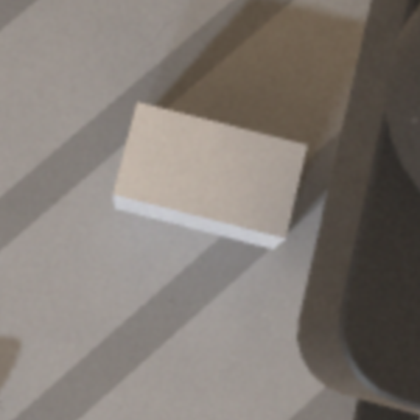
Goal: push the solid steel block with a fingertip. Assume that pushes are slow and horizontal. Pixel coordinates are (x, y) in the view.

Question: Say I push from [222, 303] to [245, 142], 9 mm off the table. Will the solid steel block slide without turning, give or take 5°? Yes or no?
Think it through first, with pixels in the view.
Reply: In the view, it goes mostly up.
The center of mass is at [207, 177].
The push's line passes right of the center of mass.
Pushing up, right of the center of mass, turns it counterclockwise.
Answer: No
